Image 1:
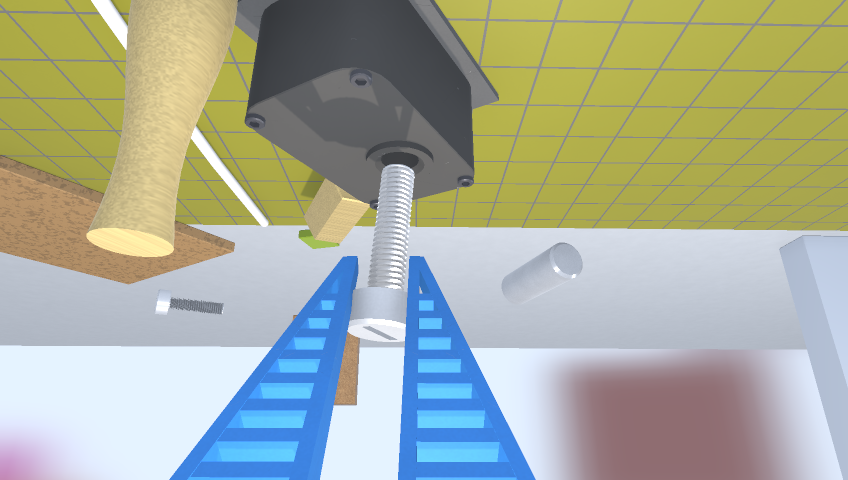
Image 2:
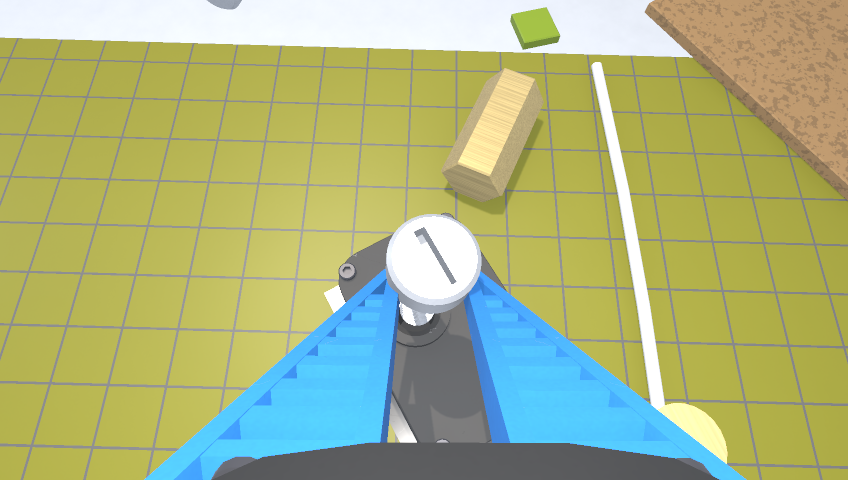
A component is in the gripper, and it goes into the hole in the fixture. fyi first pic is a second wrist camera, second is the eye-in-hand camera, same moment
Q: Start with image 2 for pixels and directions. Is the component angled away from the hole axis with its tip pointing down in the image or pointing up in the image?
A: up
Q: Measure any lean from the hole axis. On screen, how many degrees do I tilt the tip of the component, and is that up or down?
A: 3°, down
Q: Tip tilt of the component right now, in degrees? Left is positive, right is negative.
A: +4°
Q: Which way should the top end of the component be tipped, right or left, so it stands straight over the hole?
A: It should be tipped left.
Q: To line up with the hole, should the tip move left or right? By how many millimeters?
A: 0.4 mm left
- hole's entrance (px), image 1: (399, 165)
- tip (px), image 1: (398, 172)
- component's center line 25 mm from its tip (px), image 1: (391, 235)
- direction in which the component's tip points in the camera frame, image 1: [0.08, -0.90, 0.42]
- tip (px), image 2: (416, 309)
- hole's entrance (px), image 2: (415, 311)
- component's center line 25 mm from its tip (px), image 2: (422, 291)
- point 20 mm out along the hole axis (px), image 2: (415, 294)
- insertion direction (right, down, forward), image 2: [-0.01, 0.38, 0.92]
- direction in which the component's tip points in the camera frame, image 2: [-0.09, 0.34, 0.94]
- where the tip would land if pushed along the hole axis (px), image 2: (416, 311)
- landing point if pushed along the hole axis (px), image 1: (398, 164)
